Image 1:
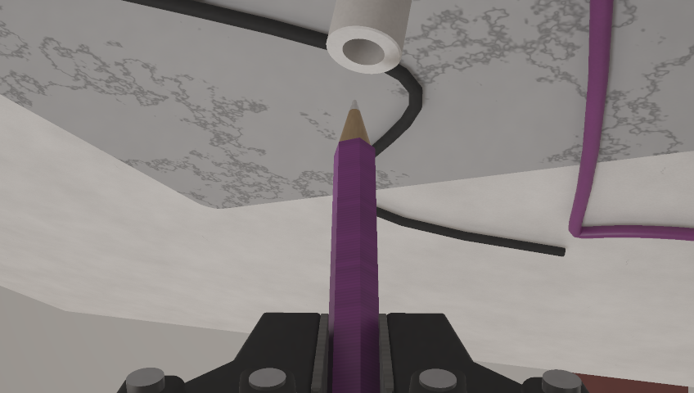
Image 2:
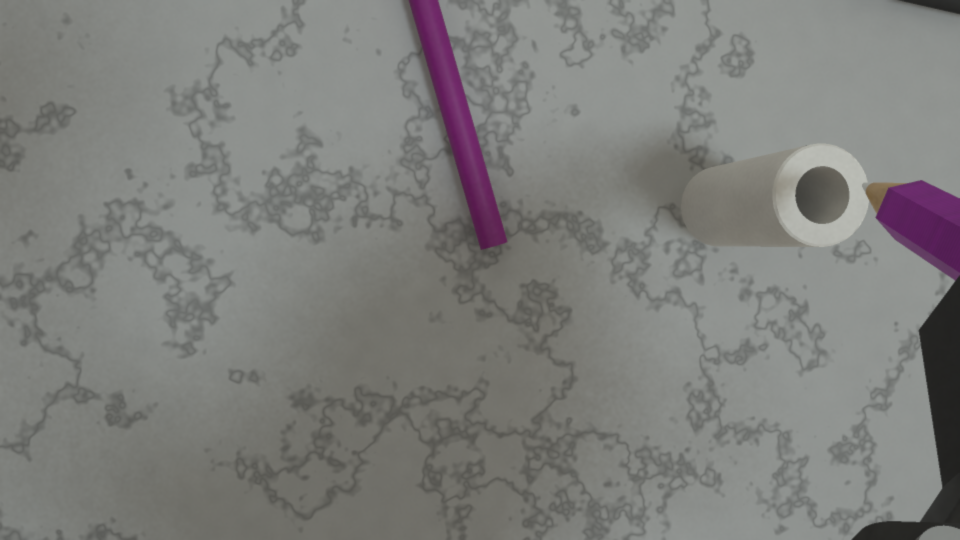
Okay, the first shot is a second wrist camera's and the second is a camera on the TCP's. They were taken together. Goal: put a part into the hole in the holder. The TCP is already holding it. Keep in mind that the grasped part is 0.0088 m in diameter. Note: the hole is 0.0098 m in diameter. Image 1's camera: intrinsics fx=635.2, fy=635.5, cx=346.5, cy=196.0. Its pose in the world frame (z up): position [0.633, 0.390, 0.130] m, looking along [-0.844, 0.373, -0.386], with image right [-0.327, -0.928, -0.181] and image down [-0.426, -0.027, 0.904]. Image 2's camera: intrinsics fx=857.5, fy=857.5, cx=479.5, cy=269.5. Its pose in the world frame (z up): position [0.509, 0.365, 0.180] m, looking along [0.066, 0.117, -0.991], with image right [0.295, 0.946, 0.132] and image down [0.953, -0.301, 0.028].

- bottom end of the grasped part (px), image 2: [864, 185]
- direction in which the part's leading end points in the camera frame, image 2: [0.05, -0.31, 0.95]
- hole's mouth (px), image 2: [822, 195]
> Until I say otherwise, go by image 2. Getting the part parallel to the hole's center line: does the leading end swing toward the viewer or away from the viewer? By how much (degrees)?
toward, 12°
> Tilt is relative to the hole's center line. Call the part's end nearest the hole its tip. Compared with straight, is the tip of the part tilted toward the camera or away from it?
The tip is tilted 12° away from the camera.
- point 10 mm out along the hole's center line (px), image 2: [855, 191]
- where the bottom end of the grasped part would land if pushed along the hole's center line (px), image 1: [364, 54]
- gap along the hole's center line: 12.7 mm
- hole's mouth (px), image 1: [363, 52]
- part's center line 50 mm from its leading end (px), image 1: [353, 295]
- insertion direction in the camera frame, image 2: [-0.13, -0.03, 0.99]
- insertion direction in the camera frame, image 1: [0.18, -0.90, 0.39]
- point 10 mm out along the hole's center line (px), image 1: [355, 88]
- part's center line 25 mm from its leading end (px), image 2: [938, 228]
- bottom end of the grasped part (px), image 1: [354, 101]
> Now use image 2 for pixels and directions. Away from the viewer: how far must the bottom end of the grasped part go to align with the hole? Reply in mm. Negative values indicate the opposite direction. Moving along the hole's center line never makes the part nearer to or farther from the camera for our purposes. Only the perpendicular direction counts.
0.1
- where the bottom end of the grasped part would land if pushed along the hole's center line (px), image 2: [821, 190]
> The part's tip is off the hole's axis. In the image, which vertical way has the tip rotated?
Up
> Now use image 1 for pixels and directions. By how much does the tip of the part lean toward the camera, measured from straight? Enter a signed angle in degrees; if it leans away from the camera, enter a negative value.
-18°
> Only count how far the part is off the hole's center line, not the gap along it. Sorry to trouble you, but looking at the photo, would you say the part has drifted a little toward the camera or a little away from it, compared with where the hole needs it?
away
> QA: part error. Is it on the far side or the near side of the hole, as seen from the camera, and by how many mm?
Far side, 0.8 mm
